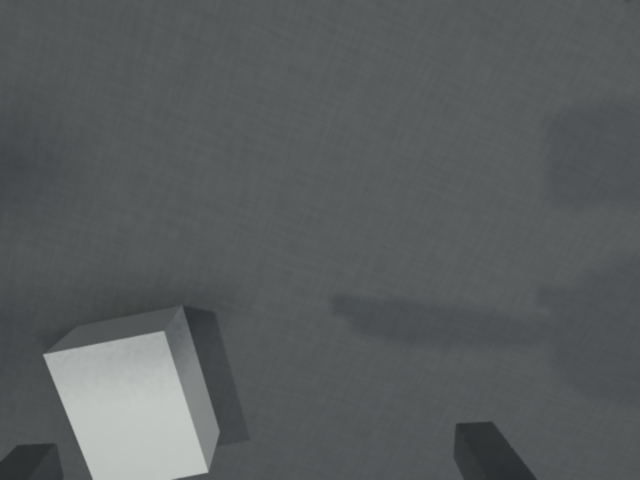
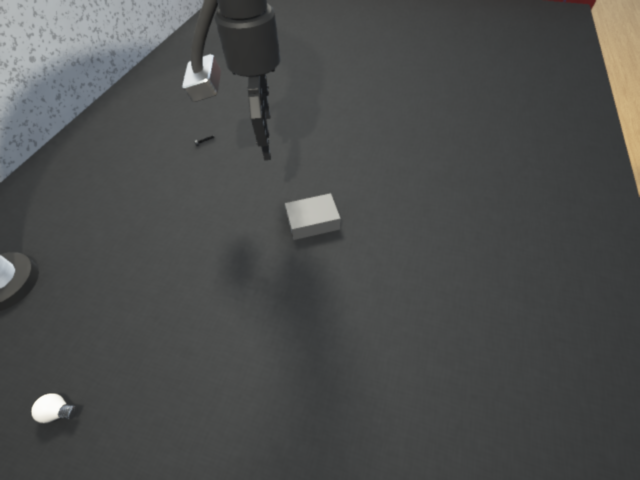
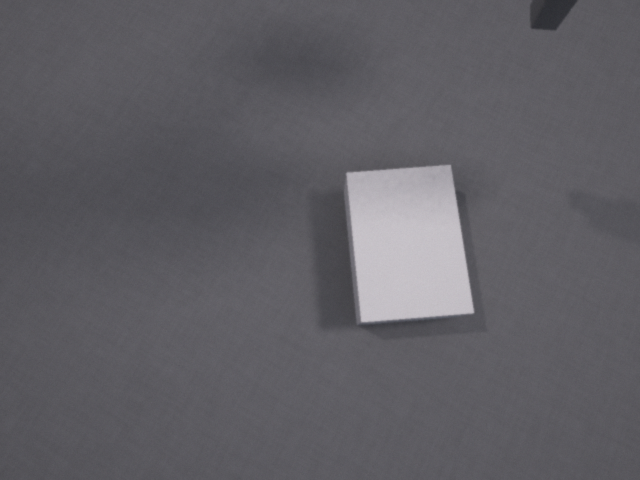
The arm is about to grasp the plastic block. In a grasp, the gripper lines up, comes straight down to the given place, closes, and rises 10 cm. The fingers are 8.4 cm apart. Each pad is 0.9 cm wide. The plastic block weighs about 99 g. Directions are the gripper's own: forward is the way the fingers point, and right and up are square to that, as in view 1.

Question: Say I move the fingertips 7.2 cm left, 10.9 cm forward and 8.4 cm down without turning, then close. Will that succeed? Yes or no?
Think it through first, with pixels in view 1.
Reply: Open fingertips: (67, 443) and (232, 435)
Their height above the table: 0.8 cm
Way in: clear.
The fingers overlap it by 2.0 cm from their tips.
Width at the pads: 5.3 cm
Once gripped, the pads press on it about 5° from head-on.
Weight: about 99 g
Center of mass: (141, 397), 3.1 cm horizontally from the middle of where it's gripped
The pads can hold that.
Answer: Yes

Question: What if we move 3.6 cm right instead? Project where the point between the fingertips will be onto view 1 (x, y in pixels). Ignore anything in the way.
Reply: (428, 442)

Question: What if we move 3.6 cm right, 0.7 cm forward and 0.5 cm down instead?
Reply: (415, 439)

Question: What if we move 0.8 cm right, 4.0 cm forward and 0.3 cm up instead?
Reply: (298, 346)

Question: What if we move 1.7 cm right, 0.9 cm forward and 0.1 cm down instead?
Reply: (337, 424)

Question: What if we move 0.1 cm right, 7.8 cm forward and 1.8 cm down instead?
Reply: (284, 348)

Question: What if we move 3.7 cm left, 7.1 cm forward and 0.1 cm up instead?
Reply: (181, 314)

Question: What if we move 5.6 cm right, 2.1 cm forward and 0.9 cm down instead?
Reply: (475, 412)

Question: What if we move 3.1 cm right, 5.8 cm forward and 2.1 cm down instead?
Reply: (364, 378)
